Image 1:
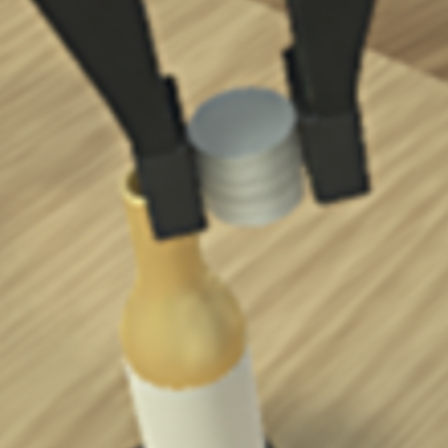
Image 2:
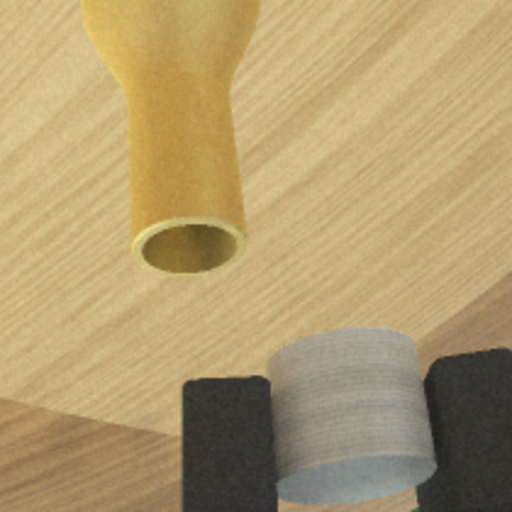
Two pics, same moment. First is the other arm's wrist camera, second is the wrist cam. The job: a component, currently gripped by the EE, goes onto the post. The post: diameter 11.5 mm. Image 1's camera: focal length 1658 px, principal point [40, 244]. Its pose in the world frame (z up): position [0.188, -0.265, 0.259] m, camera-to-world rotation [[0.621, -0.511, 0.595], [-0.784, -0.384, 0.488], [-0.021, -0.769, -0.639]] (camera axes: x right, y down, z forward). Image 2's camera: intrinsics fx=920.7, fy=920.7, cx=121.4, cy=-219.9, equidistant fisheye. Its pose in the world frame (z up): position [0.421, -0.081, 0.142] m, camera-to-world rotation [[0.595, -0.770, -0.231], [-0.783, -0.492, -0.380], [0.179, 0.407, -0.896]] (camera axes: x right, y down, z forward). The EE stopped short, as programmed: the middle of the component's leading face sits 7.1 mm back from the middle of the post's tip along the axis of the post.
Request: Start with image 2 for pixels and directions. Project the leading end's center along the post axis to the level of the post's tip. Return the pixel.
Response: [330, 304]

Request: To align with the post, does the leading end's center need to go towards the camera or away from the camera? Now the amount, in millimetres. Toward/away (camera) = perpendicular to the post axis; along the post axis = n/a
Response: 16.6 mm towards

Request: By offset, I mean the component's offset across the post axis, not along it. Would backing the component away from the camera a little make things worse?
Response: Yes

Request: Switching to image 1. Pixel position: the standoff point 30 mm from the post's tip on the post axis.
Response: [126, 38]

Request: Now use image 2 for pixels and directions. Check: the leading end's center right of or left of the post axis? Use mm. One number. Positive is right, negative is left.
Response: +13.8

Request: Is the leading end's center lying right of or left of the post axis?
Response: right

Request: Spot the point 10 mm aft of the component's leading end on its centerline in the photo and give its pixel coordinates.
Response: [350, 441]

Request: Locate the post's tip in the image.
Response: [189, 249]

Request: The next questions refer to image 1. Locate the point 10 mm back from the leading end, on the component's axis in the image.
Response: [245, 144]

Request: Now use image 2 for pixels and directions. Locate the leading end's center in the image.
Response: [340, 358]

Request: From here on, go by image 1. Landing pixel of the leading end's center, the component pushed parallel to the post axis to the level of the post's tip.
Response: [259, 223]

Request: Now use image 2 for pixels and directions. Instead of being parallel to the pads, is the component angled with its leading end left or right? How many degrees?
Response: 0°

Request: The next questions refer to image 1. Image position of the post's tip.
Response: [153, 180]

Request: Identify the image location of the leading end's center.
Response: [254, 191]

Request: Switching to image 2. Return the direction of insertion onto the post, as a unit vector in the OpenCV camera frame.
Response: [-0.01, -0.48, 0.88]

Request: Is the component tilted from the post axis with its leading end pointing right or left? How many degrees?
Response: 3° right

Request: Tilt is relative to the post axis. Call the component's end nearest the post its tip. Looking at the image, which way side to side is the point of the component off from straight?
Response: Right

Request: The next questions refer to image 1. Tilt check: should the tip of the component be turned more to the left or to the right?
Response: left
